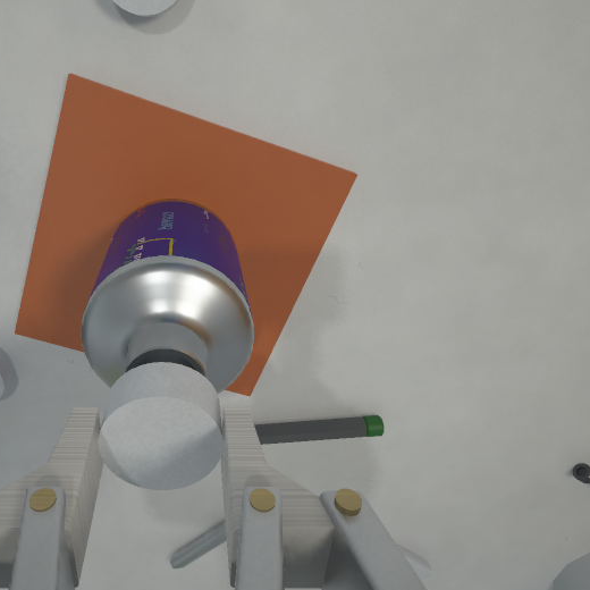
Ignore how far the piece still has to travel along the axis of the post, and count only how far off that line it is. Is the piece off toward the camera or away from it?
away
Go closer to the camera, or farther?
Closer.
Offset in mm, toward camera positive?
-1.5 mm
